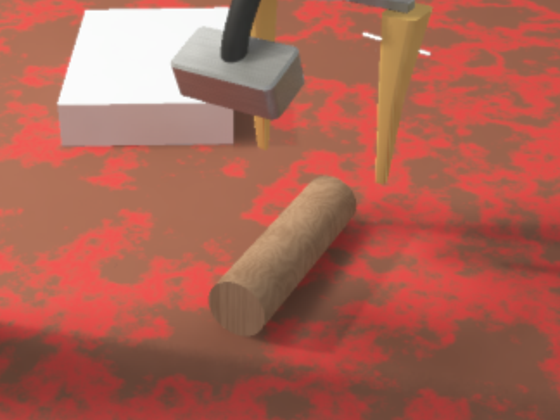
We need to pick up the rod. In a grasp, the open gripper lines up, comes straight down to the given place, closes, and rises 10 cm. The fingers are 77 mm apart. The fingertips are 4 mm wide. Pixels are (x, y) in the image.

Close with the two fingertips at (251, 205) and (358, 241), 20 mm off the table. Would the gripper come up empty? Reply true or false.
false
